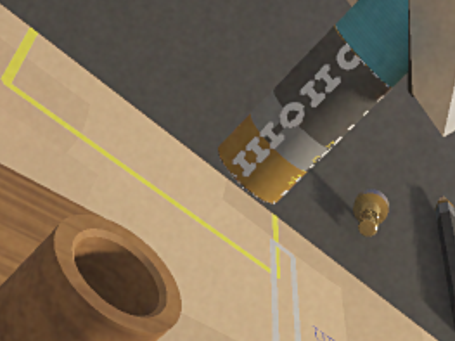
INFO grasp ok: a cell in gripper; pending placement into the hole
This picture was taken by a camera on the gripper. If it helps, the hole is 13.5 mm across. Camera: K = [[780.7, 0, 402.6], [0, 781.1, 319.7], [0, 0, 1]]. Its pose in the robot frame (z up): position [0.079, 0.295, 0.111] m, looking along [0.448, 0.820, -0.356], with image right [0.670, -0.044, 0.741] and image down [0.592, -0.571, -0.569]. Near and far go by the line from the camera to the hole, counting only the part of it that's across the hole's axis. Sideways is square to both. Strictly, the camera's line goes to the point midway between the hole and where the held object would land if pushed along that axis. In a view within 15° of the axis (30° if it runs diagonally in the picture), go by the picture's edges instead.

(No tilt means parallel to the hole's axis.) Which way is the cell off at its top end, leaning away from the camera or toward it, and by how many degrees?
Away from the camera, 5°
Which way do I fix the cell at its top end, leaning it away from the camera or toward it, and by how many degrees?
Toward the camera, 5°
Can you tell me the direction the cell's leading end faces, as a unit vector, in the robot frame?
[0.01, -0.10, -1.00]
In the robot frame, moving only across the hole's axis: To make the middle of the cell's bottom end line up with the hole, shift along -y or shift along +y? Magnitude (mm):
6 mm -y
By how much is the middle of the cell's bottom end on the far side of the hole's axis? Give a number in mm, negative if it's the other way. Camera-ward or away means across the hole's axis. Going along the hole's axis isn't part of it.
6
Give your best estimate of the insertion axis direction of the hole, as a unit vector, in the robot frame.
[0.00, 0.00, -1.00]
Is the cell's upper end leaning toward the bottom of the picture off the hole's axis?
no
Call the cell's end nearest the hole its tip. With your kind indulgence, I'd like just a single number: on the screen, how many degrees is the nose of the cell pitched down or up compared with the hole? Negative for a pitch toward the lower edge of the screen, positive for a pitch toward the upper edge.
-2°
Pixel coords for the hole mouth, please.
[121, 272]
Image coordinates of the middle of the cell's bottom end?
[246, 175]
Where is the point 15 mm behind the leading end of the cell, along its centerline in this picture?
[324, 97]
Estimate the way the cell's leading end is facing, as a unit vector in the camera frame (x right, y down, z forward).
[-0.73, 0.63, 0.28]
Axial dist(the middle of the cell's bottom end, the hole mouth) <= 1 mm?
no
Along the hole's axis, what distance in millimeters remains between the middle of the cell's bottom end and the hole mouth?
21 mm
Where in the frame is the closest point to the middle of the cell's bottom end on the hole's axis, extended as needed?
[221, 176]
